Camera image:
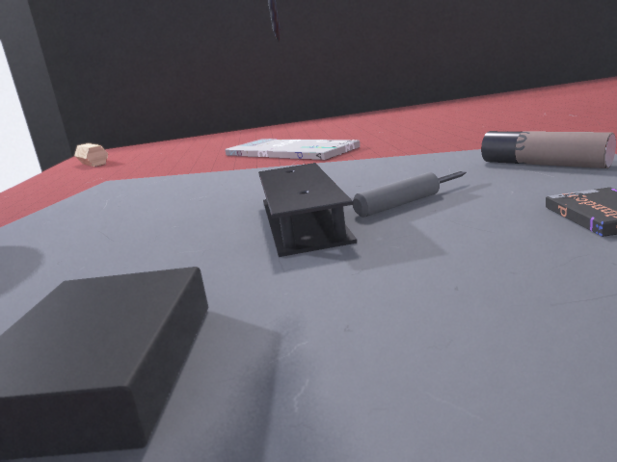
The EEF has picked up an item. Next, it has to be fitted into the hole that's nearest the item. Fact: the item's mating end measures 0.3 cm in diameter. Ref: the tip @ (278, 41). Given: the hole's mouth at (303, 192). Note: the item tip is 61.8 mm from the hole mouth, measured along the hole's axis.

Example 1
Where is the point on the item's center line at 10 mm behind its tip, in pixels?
(274, 14)
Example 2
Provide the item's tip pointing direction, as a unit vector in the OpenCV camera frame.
[0.15, 0.92, 0.36]
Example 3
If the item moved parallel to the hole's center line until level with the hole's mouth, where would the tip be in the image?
(299, 193)
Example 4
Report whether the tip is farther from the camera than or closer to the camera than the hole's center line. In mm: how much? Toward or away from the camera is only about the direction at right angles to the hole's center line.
0 mm
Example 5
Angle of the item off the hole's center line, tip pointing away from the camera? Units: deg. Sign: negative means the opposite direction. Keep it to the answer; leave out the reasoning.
+3
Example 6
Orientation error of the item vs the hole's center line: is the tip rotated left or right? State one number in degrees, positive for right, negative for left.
+2
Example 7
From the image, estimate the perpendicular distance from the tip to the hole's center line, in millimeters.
2
